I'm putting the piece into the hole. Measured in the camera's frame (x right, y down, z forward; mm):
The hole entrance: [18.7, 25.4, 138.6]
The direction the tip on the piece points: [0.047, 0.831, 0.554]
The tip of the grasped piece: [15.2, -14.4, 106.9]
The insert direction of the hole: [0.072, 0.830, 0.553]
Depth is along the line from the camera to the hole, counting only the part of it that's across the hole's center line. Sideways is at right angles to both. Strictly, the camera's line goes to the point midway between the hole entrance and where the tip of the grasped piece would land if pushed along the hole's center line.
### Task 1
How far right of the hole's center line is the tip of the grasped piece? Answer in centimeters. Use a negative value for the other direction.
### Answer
0.06
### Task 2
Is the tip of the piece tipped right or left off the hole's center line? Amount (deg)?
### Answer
left, 1 deg
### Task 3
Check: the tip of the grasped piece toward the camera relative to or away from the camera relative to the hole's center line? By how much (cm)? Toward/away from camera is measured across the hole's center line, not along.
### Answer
toward, 0.43 cm
